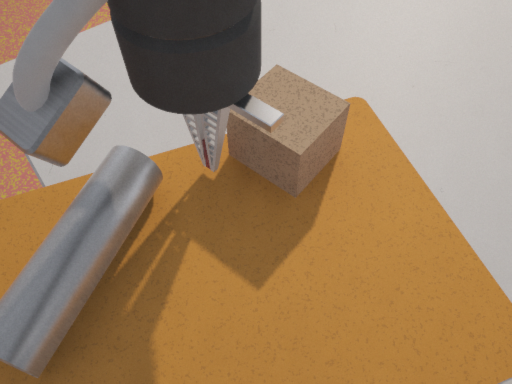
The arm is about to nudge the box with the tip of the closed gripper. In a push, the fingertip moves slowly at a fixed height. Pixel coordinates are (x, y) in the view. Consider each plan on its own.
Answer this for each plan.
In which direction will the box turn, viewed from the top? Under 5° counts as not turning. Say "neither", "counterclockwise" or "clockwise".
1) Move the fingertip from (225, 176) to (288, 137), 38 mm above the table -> counterclockwise
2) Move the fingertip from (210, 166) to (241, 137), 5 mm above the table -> clockwise
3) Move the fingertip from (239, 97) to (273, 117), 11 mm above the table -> clockwise
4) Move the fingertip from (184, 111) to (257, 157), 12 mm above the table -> counterclockwise
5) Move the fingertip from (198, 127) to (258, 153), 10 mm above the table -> counterclockwise
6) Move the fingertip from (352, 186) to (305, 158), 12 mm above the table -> neither
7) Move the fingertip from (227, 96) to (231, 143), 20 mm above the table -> counterclockwise
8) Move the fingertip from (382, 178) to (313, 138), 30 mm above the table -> neither
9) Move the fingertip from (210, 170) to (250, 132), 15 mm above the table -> clockwise
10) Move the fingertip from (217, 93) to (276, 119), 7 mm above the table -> clockwise
